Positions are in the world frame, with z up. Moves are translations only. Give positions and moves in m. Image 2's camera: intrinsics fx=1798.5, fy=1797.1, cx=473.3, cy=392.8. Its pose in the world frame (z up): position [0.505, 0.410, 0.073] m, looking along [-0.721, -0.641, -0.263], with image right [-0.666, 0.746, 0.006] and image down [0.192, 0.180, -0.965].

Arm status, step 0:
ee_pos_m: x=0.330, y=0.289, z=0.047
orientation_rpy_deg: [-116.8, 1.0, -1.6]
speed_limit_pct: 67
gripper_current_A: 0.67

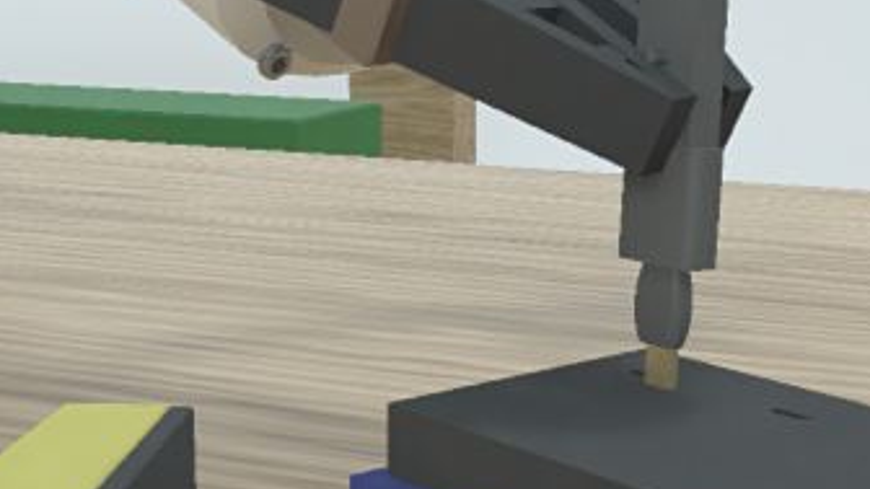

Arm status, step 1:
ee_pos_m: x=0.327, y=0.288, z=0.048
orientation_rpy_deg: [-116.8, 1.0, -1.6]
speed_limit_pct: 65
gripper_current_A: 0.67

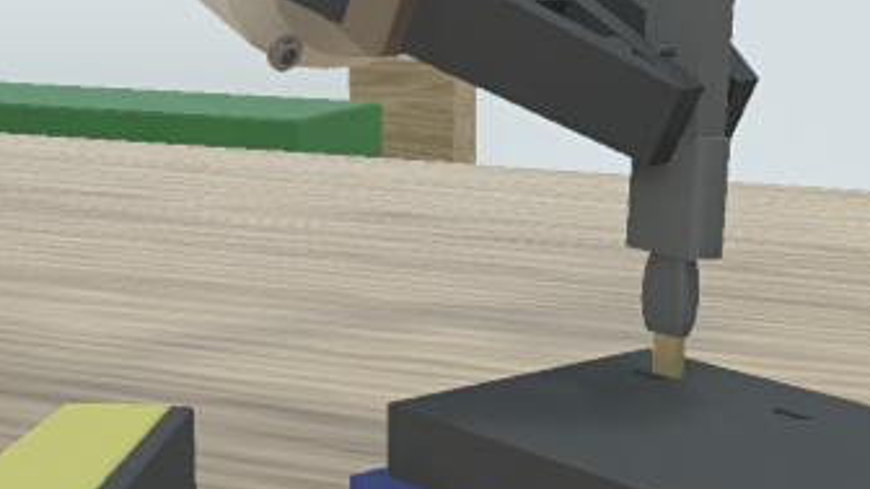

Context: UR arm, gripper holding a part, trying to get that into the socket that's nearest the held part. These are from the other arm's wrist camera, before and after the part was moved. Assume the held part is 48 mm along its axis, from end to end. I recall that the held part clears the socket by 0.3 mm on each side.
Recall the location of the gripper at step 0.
x=0.330, y=0.289, z=0.047

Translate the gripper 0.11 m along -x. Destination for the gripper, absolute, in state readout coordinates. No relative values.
x=0.217, y=0.288, z=0.048
